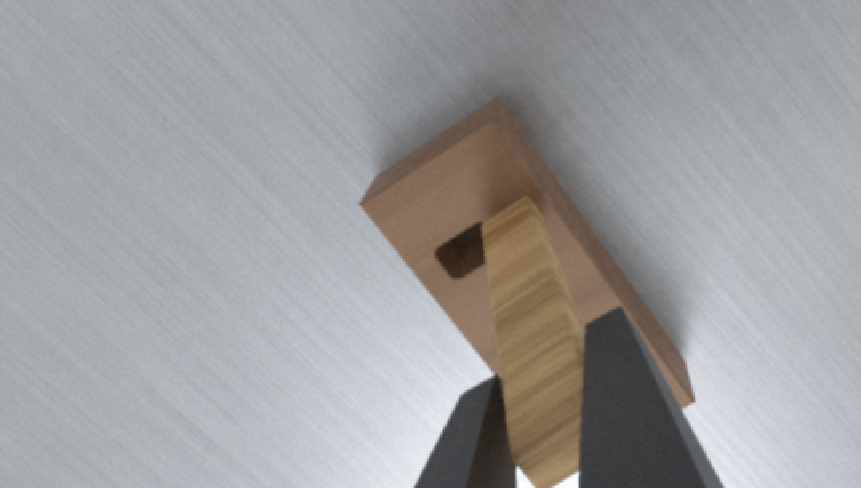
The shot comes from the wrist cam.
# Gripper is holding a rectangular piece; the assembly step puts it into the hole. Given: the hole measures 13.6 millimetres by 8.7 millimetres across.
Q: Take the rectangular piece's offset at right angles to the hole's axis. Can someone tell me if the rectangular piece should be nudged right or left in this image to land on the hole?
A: It should be nudged left.
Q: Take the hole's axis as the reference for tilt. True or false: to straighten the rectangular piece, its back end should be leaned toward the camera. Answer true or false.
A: false
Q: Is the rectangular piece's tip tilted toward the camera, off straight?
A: No.
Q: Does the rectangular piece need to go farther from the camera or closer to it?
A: Farther from the camera, by 8.7 mm.
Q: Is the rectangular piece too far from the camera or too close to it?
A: Too close to the camera, by 8.7 mm.
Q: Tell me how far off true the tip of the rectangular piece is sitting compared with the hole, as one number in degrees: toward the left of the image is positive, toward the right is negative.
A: 7°
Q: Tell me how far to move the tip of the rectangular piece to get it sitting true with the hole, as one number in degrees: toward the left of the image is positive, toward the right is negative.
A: -7°
